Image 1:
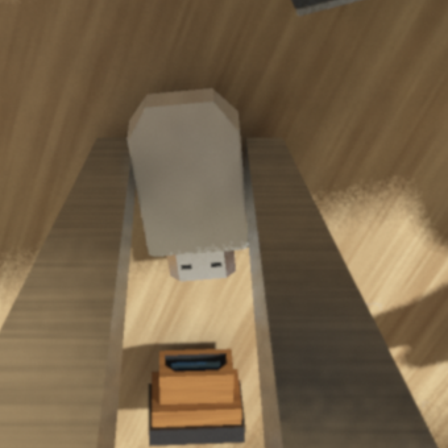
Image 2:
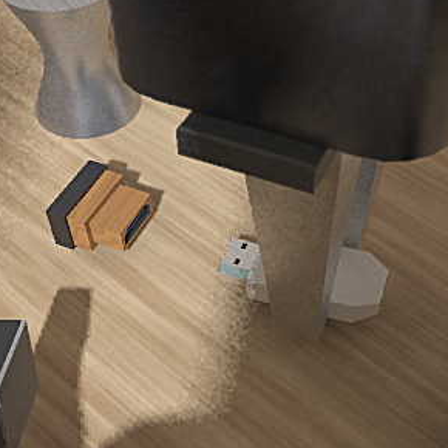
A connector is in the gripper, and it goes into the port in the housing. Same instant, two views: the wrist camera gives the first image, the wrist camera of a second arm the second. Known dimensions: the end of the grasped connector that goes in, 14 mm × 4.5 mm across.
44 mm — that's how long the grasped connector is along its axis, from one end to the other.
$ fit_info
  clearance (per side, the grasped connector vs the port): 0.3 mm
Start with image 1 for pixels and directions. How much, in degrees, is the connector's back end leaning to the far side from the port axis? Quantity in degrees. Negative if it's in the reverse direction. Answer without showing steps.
-1

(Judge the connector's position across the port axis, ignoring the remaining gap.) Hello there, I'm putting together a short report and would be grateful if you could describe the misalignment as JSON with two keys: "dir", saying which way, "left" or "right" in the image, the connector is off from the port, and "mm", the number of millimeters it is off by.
{"dir": "right", "mm": 1}

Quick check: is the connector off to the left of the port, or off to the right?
It's off to the right.

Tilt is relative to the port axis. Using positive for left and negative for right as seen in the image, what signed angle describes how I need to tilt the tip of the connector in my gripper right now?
6°

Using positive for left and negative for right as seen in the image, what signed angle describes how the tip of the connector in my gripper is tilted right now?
-6°

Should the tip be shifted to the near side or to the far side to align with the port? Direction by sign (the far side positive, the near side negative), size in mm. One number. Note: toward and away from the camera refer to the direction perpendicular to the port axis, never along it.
0

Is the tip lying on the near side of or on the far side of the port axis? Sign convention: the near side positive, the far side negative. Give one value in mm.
0

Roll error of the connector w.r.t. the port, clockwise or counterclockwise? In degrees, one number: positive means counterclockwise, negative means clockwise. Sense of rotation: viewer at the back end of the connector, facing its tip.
-2

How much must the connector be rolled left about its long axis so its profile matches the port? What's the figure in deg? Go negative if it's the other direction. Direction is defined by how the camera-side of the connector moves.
-2
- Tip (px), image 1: (203, 272)
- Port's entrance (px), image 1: (196, 362)
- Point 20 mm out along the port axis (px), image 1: (196, 302)
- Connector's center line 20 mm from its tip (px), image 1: (193, 200)
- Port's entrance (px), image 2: (137, 222)
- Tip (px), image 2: (226, 255)
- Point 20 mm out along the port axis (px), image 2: (199, 243)
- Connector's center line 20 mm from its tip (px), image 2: (295, 272)
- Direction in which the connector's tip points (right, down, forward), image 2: [-0.95, -0.22, 0.20]
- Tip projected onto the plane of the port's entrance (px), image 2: (135, 225)
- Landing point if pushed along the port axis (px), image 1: (201, 362)
